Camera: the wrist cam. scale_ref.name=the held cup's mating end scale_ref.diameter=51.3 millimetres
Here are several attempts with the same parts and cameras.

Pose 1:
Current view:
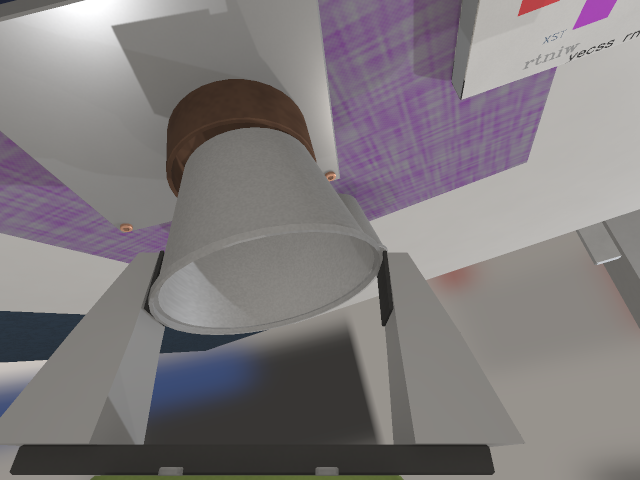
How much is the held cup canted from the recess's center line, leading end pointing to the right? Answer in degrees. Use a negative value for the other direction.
-3
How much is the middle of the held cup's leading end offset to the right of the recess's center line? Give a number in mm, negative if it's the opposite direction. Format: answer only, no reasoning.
2.2
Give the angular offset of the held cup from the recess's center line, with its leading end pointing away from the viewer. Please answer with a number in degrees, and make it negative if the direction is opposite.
-1
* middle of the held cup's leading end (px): (251, 177)
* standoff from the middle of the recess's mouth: 2.6 mm

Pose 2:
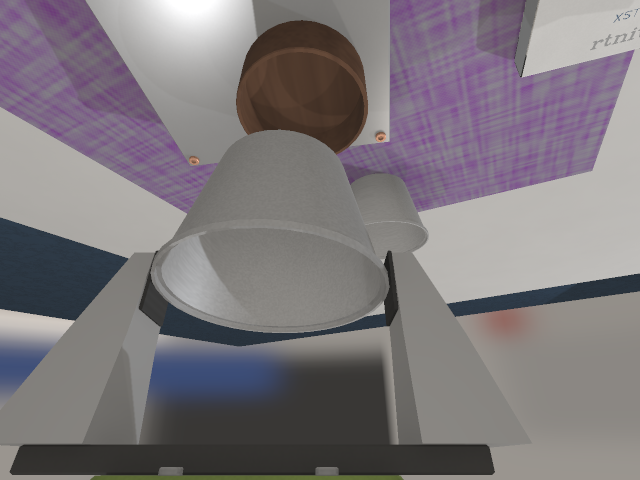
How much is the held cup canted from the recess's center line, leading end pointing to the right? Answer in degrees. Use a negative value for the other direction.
0
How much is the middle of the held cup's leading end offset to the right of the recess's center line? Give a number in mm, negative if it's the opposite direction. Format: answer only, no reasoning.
-6.3
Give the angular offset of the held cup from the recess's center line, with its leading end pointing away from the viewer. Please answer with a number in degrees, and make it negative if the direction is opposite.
0
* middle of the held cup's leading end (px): (283, 180)
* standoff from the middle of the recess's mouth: 37.2 mm

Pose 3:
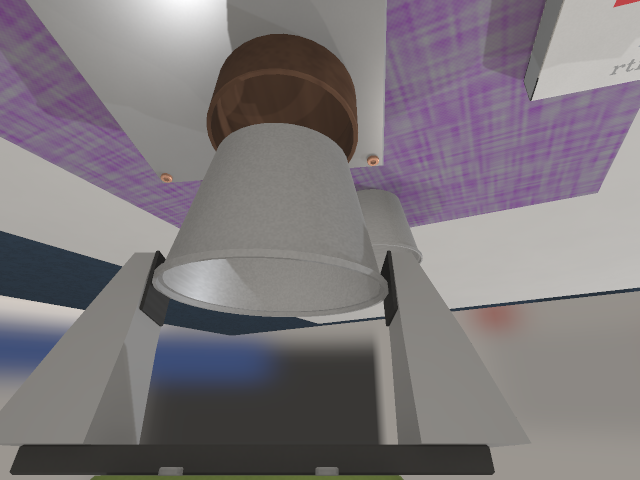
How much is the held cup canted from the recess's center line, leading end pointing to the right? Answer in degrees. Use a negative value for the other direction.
-2
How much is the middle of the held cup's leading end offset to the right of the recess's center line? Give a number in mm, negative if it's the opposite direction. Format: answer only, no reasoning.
1.1
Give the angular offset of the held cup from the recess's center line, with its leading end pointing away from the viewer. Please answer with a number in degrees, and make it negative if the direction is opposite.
-9
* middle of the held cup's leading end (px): (283, 168)
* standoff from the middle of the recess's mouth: 12.0 mm

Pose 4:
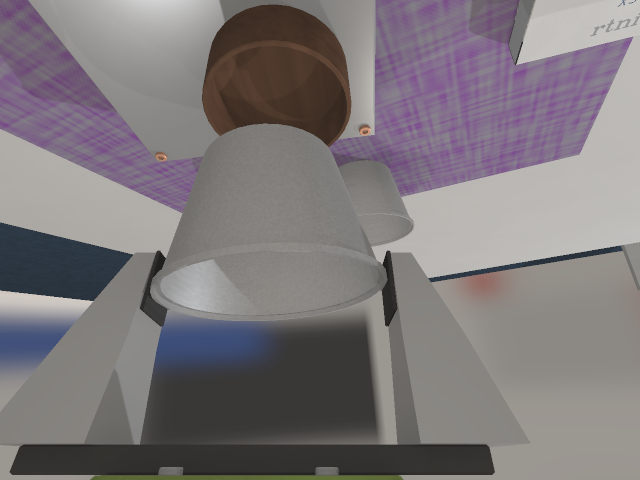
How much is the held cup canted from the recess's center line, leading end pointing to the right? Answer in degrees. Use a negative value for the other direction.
-3
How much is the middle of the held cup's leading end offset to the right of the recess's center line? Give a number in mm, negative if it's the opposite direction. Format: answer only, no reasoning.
-2.5
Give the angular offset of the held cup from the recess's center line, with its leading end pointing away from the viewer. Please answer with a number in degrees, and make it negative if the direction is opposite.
-4
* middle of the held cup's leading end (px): (270, 170)
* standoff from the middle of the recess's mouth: 24.4 mm

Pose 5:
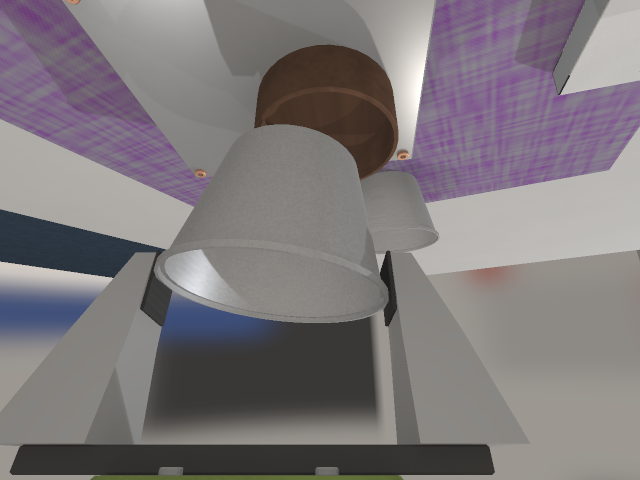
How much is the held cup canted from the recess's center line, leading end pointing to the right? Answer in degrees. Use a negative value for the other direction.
6
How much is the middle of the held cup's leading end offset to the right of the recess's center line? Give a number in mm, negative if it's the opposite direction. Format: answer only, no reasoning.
-13.2
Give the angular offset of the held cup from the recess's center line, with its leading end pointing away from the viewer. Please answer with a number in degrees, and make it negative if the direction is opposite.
0
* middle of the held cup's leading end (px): (293, 171)
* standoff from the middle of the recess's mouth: 14.1 mm

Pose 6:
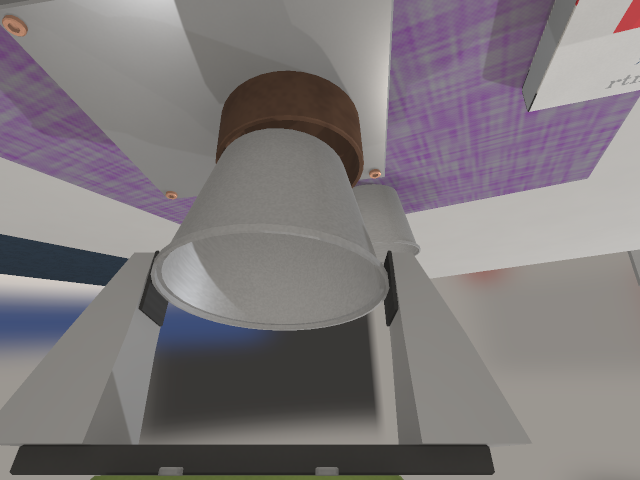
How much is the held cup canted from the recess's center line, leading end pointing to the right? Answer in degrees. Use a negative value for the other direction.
2
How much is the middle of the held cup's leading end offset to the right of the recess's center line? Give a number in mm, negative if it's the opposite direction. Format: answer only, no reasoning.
-3.2
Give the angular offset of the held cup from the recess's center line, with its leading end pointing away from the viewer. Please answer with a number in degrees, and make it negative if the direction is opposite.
6
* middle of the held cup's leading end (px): (283, 178)
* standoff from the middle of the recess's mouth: 3.5 mm

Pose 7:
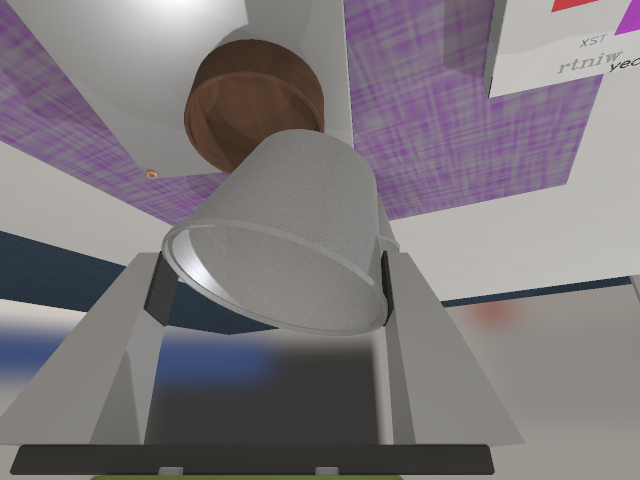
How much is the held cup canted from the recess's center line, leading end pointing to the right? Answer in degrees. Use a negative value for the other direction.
14
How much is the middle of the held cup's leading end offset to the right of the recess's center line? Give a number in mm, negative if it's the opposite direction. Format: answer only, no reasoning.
25.9
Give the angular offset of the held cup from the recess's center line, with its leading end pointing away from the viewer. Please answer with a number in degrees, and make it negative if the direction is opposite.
-3
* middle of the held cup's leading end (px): (313, 180)
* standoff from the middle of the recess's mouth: 24.0 mm
